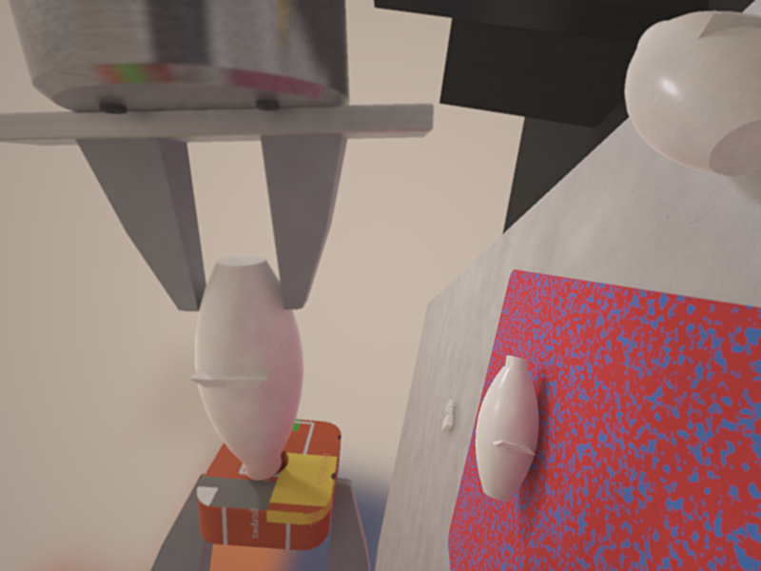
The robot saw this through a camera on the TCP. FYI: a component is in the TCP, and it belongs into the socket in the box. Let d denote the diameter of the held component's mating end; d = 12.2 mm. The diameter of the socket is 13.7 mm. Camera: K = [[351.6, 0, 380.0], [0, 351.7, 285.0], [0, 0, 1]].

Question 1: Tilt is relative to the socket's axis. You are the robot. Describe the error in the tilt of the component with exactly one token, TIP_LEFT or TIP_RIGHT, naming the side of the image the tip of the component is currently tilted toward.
TIP_RIGHT

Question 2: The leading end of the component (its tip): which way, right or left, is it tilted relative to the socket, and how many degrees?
Right, 5°

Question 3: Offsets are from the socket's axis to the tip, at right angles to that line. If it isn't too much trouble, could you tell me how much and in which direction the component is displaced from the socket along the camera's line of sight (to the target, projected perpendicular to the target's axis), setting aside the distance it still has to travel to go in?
3.4 mm toward the camera

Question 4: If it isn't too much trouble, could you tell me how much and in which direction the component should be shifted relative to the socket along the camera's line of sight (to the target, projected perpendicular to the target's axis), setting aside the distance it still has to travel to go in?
3.4 mm away from the camera

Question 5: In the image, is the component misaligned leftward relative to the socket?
Yes

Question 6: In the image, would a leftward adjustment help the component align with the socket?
No

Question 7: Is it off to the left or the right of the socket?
left
